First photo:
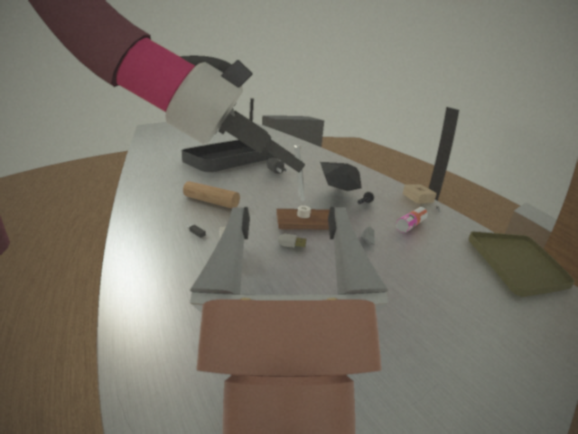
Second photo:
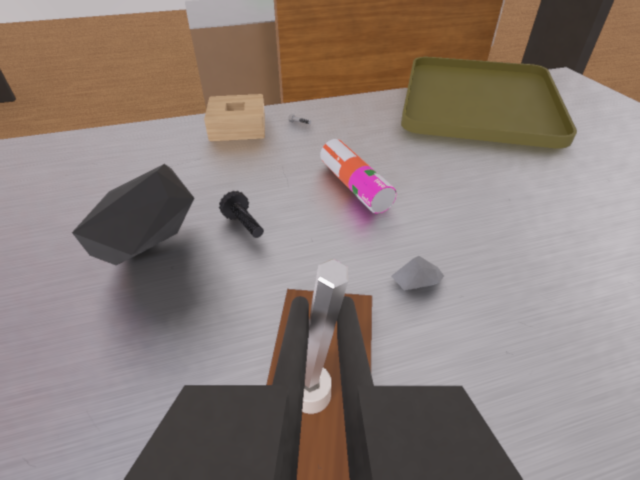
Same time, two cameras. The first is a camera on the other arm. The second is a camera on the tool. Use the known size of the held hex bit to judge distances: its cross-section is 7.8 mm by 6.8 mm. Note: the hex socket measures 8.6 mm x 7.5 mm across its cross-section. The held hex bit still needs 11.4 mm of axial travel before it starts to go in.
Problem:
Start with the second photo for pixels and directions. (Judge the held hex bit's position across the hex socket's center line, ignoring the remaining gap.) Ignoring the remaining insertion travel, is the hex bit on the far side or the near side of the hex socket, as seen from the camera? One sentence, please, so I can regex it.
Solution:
It is on the near side.
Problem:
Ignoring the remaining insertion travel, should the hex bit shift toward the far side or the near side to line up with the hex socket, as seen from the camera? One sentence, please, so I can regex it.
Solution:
It should shift toward the far side.
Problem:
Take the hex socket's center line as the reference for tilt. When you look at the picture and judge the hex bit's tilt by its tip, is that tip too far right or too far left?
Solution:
The tip is too far left.
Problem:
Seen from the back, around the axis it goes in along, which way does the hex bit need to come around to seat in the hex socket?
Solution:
Clockwise
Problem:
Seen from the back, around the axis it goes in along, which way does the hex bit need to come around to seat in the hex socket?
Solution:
Clockwise
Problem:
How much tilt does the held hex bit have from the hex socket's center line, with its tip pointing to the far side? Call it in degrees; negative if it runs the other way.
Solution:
11
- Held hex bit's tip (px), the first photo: (301, 200)
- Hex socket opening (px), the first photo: (304, 208)
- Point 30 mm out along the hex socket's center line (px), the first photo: (306, 186)
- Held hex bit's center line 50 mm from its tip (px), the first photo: (299, 164)
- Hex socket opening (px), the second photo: (310, 381)
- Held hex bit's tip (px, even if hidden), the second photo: (309, 377)
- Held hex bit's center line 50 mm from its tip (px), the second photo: (322, 319)
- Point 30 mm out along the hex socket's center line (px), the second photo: (309, 338)
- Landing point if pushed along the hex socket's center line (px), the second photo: (309, 392)
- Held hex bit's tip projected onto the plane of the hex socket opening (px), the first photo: (301, 208)
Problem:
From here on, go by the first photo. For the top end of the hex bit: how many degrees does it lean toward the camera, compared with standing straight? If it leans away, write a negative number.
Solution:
+9°
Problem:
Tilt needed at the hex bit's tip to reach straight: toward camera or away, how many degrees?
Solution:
Toward, 9°
